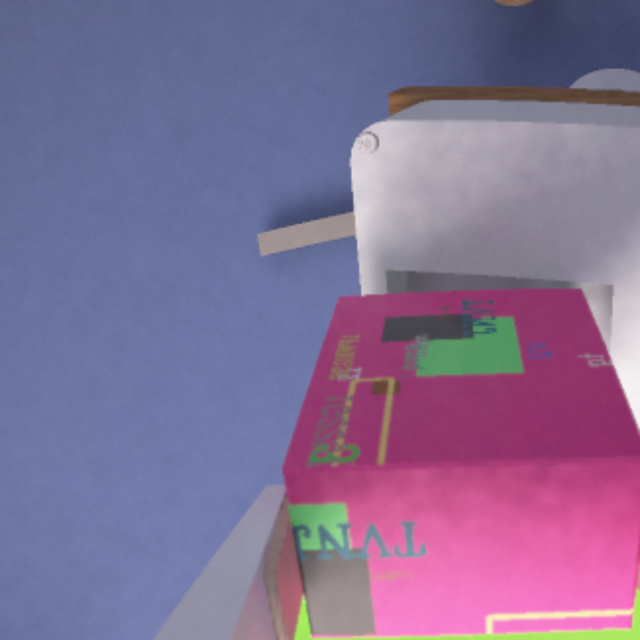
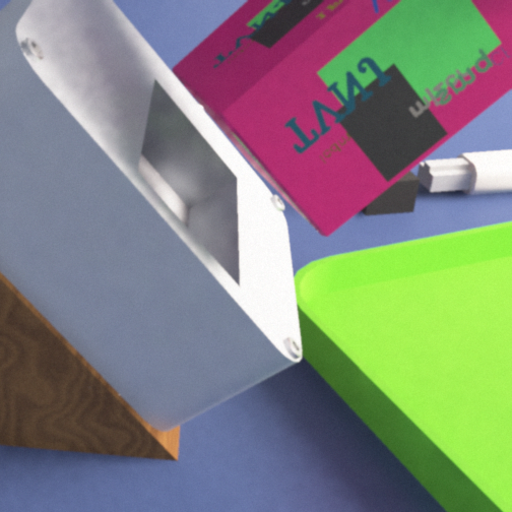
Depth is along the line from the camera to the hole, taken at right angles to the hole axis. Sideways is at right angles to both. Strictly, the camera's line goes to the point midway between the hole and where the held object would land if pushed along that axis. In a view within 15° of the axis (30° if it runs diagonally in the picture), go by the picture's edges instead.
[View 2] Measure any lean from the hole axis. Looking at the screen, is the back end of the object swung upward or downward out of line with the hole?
upward

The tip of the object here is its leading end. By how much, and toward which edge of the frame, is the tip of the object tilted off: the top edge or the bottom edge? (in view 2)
6° toward the bottom edge

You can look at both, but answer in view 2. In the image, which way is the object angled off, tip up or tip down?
Tip down

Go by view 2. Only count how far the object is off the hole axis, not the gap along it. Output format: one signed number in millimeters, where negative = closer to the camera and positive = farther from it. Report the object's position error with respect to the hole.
-5.8

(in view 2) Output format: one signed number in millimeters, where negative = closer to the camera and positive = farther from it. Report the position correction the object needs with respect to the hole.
5.8

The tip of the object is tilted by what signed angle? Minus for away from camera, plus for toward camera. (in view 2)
+14°

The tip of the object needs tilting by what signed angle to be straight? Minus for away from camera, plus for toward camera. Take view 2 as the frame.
-14°
